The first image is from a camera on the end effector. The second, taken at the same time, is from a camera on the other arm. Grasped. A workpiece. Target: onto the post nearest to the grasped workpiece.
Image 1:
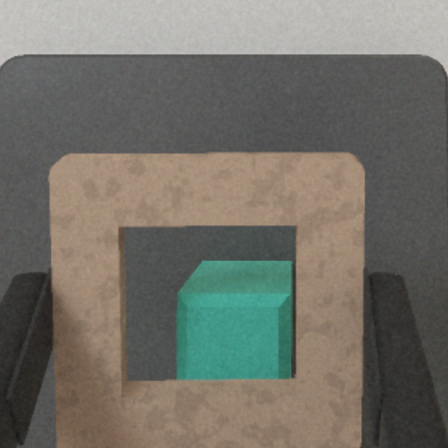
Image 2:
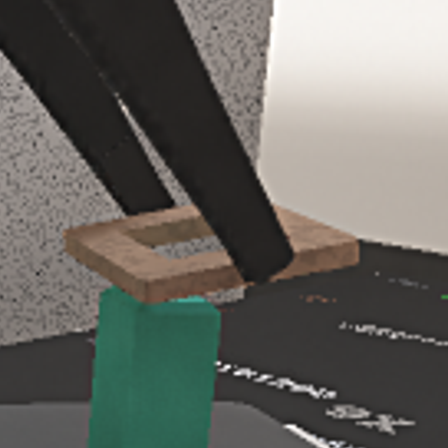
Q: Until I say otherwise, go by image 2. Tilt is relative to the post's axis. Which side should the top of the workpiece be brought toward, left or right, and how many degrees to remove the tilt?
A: Right, 9°
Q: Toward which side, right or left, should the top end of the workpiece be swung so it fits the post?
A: right
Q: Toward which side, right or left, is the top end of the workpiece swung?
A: left
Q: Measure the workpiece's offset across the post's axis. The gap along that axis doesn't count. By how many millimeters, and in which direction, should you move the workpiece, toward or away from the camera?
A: 7.3 mm toward the camera
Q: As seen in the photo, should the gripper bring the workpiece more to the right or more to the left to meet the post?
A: It should bring it more to the left.
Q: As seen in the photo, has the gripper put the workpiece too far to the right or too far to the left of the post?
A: It has put it too far to the right.
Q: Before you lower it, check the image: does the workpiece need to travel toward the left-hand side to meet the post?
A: Yes
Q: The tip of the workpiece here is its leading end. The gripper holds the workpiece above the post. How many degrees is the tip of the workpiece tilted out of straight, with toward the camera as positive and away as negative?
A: -7°
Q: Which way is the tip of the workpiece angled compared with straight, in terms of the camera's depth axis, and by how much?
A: Away from the camera, 7°
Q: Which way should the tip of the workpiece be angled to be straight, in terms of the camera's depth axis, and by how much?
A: Toward the camera, 7°
